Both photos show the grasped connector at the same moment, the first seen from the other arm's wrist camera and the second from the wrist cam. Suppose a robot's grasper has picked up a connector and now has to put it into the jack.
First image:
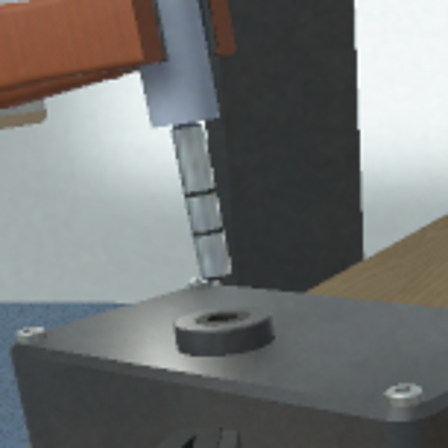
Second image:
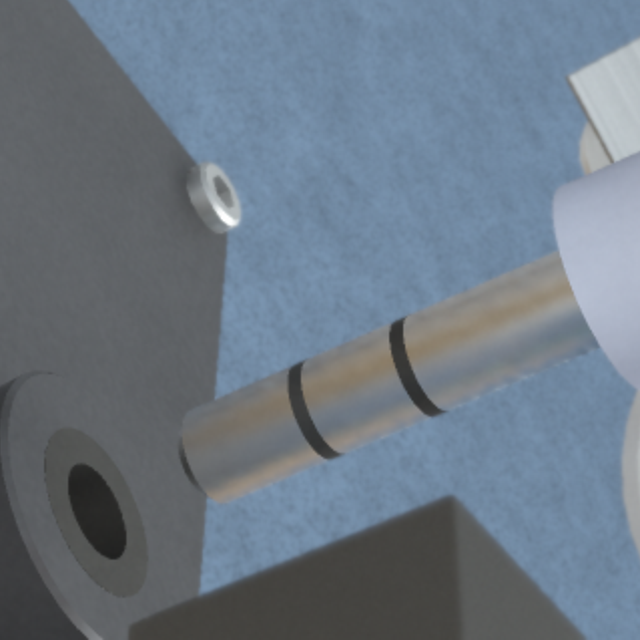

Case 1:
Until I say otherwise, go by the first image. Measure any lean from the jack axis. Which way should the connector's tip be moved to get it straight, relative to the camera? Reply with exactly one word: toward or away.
away
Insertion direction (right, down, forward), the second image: [-0.84, 0.47, 0.26]
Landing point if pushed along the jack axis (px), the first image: [222, 317]
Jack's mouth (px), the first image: [222, 317]
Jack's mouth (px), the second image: [96, 511]
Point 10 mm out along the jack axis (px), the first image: [215, 268]
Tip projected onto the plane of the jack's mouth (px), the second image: [96, 510]
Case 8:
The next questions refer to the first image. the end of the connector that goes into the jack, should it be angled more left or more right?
left
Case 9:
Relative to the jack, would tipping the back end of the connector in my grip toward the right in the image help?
Yes
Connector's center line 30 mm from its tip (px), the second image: [606, 287]
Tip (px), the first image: [217, 278]
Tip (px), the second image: [197, 461]
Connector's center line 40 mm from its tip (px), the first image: [174, 66]
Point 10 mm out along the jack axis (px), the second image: [223, 448]
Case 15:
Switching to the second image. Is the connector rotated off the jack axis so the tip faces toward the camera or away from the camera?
Away
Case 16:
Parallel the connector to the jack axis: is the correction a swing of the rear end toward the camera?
No
